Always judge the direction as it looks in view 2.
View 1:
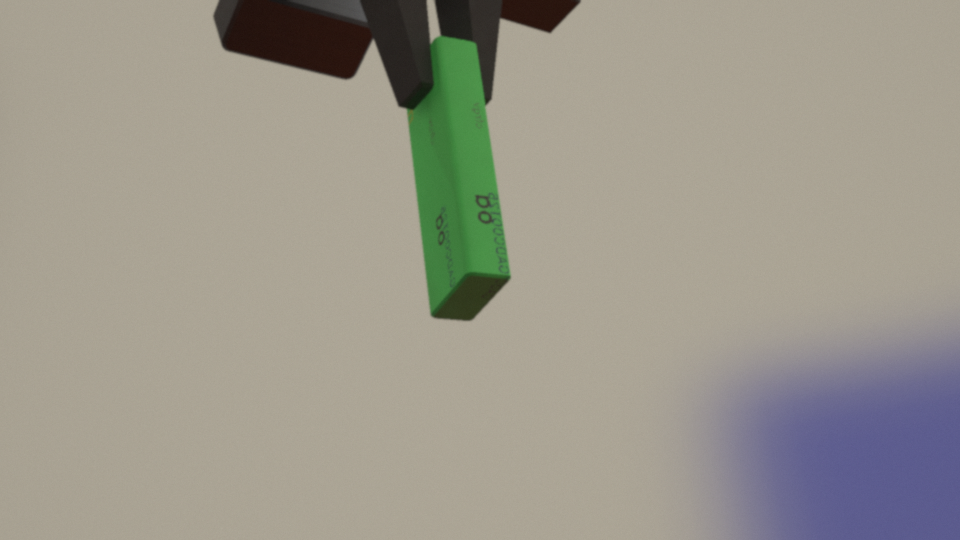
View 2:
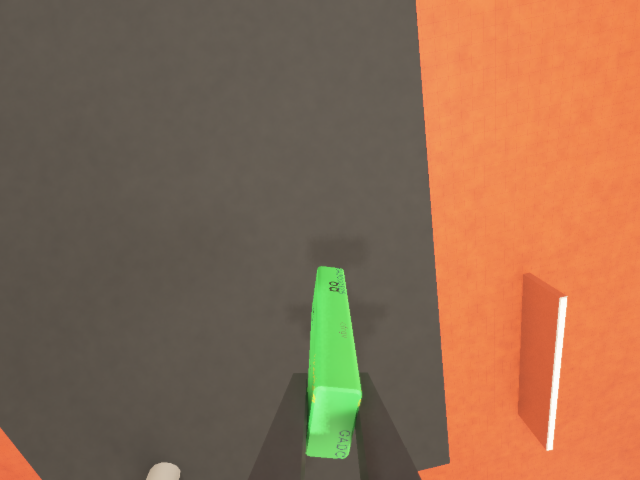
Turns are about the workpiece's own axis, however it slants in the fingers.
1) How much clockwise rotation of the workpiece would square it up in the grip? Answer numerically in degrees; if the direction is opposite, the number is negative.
-8
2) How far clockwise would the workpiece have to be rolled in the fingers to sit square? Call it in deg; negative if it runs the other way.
-8
